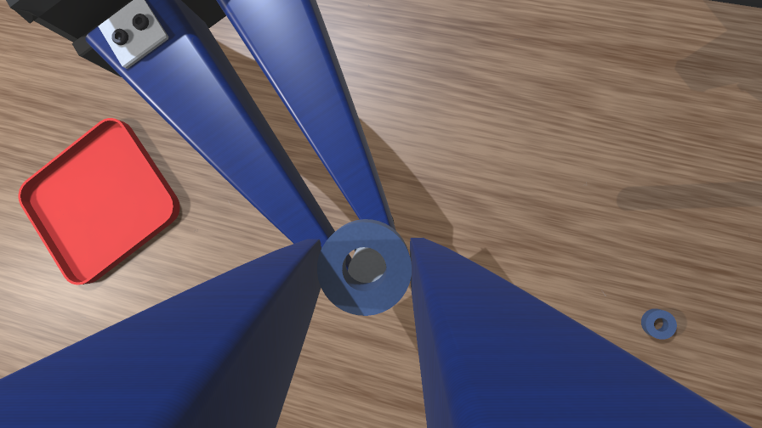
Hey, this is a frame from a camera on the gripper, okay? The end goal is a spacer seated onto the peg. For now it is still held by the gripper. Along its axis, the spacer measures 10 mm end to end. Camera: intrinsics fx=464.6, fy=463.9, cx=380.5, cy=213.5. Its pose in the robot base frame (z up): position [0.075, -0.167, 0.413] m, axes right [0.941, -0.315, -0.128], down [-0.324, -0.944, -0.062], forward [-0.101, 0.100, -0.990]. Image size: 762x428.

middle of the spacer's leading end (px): [366, 262]
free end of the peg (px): [367, 271]
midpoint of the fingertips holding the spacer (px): [365, 259]
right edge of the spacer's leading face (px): [409, 262]
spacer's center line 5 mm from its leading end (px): [365, 265]
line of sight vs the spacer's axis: 10 degrees

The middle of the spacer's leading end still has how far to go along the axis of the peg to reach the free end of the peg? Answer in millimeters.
Can't tell exactly from nearly end-on: roughly 0 to 7 mm. A look from the side would help.
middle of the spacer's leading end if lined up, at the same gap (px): [367, 271]
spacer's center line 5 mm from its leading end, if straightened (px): [365, 265]

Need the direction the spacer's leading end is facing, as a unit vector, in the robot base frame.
[-0.06, 0.16, -0.99]

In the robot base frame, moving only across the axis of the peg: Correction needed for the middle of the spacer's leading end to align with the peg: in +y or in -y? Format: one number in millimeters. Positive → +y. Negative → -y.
-2.5

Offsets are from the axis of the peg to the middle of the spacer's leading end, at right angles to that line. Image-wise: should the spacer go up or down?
Down

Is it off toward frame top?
Yes

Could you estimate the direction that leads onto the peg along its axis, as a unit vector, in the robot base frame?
[-0.06, 0.16, -0.99]
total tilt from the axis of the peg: 0 degrees
